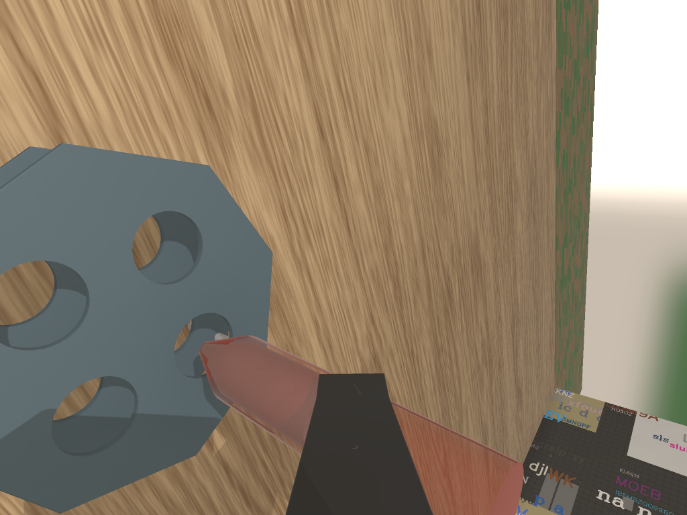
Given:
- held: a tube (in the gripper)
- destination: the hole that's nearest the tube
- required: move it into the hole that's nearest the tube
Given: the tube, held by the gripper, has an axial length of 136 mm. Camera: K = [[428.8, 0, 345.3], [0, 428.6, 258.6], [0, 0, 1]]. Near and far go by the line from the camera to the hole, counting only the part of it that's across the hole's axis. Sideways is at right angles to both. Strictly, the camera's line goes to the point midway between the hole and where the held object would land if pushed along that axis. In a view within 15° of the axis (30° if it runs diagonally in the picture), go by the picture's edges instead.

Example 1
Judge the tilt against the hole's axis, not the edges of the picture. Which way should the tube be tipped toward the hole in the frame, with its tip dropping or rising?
dropping
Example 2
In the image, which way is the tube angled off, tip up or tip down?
Tip up
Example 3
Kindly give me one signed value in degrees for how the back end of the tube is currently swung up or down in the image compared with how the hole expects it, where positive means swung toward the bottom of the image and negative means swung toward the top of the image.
+2.9°
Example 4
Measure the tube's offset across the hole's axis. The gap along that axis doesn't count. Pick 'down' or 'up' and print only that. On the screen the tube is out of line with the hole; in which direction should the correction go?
up
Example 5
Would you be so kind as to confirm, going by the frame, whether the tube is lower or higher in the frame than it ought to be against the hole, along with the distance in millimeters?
Lower, 1.3 mm
